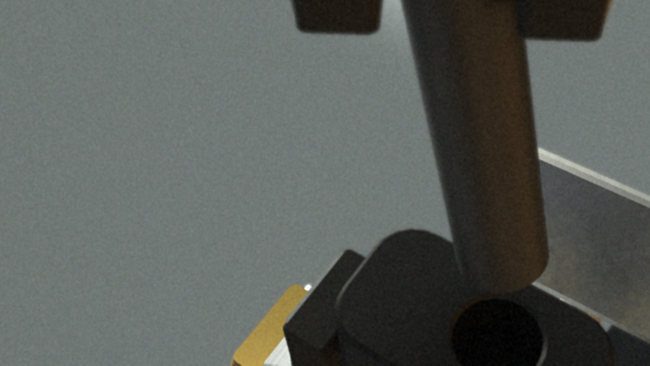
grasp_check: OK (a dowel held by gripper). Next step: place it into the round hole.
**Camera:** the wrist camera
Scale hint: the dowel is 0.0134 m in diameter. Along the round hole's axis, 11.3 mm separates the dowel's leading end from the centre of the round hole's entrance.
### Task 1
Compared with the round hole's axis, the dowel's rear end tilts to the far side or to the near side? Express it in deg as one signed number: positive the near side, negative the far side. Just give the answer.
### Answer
-8
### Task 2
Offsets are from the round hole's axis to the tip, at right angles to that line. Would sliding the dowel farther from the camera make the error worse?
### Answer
Yes
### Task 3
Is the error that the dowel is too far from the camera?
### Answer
Yes
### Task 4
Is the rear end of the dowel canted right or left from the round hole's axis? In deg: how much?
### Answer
11 degrees left
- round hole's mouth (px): (497, 337)
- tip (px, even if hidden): (503, 258)
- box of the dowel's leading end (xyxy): [462, 227, 544, 292]
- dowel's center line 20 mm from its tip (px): (487, 158)
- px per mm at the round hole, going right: 6.7
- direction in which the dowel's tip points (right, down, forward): [0.15, 0.78, 0.61]
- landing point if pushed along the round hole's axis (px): (498, 297)
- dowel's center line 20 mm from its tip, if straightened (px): (514, 175)
